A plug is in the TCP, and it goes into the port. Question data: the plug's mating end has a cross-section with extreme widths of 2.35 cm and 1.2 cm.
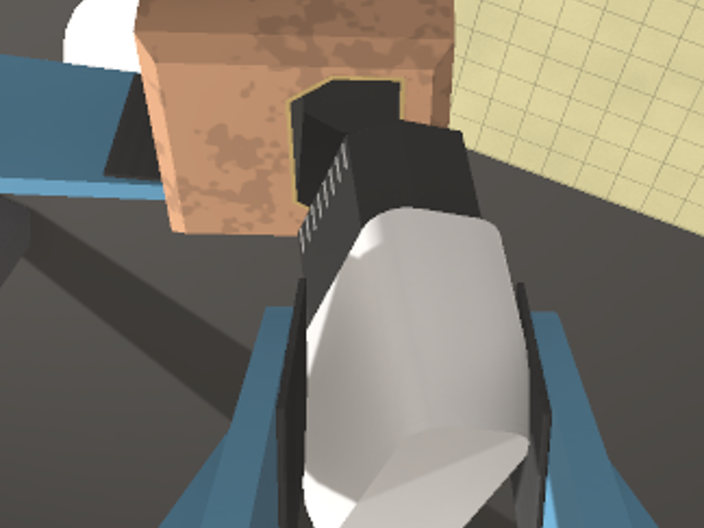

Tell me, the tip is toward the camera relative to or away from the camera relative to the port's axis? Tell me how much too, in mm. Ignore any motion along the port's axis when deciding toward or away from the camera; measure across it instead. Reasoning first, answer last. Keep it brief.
Tip at (370, 192), port at (346, 155)
Gap along the axis ≈ 8.0 mm
Pushed straight in, it lands at (372, 140)
Its miss has a component of 15.6 px toward the camera
Scale that way ≈ 6.02 px/mm
Offset = 15.6 / 6.02 = 2.6 mm
Answer: Toward, 2.6 mm
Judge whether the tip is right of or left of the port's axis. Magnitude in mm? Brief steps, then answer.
Tip at (370, 192), port at (346, 155)
Gap along the axis ≈ 8.0 mm
Pushed straight in, it lands at (372, 140)
Its miss has a component of 25.8 px right
Scale that way ≈ 8.6 px/mm
Offset = 25.8 / 8.6 = 3.0 mm
Answer: Right, 3.0 mm
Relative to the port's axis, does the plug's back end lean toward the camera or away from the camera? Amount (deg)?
0°
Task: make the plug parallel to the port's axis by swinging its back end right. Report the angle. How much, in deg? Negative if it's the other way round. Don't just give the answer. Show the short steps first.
Tip at (370, 192)
30 mm back along its center line: (409, 418)
If it were straight, that would be at (364, 419)
The difference has a component of 44.9 px right
At about 10.05 px/mm, that's 44.9 / 10.05 = 4.5 mm
Its back end leans asin(4.5 / 30) = 9° that way, so its tip points left
Answer: -9
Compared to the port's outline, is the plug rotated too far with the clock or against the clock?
with
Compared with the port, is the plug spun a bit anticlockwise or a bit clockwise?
clockwise
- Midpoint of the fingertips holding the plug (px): (409, 363)
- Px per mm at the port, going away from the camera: 5.9
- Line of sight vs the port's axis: 47°
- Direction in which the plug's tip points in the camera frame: [-0.15, -0.83, 0.54]
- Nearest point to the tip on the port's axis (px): (343, 206)
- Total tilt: 9°
